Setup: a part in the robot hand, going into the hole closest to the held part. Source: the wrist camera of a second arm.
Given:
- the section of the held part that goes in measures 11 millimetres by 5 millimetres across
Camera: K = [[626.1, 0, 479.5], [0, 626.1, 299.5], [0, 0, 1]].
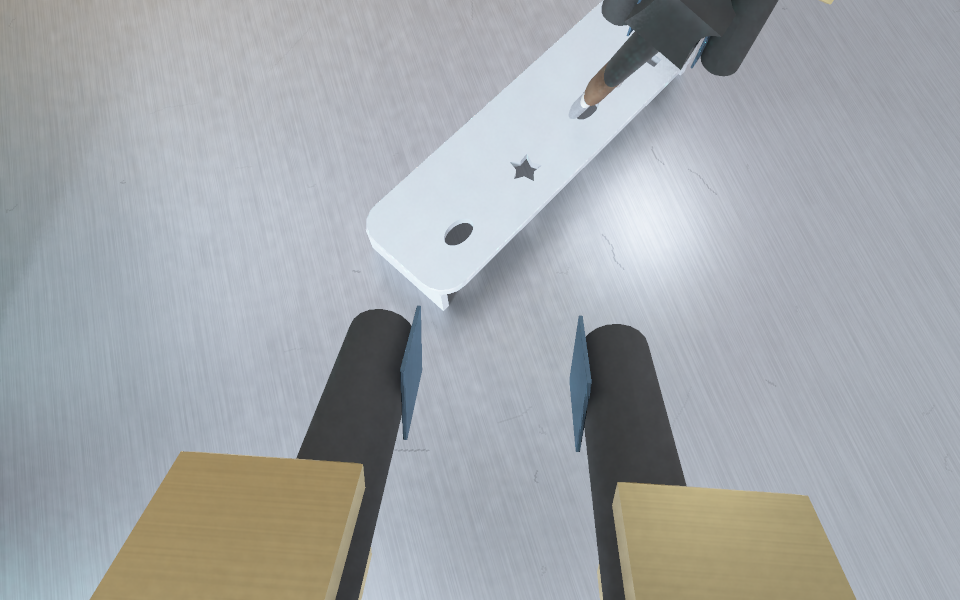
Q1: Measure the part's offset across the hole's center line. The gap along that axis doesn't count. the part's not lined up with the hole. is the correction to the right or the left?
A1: to the right
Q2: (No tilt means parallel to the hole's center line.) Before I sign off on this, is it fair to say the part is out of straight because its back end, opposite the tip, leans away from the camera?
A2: No
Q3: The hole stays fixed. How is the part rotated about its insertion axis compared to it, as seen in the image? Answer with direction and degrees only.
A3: counterclockwise 11 degrees
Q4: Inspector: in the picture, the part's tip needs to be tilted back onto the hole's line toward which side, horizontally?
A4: Right
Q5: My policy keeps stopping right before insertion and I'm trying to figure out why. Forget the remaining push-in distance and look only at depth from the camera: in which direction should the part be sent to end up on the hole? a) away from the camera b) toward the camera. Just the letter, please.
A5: a
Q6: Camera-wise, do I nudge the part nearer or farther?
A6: farther
